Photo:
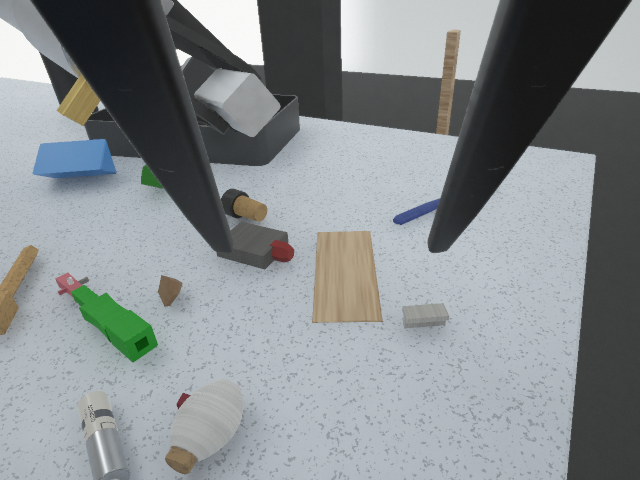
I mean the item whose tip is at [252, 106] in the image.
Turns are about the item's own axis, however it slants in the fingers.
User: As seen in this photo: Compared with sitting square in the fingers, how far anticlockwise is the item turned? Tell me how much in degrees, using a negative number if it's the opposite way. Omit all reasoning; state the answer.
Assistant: -8
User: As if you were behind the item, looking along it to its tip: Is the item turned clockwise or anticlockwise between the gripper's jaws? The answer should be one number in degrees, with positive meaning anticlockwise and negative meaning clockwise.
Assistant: 8
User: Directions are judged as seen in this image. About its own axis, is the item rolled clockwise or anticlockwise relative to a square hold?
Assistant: Clockwise
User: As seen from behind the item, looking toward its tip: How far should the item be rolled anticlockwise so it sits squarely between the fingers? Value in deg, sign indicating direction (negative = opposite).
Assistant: -8
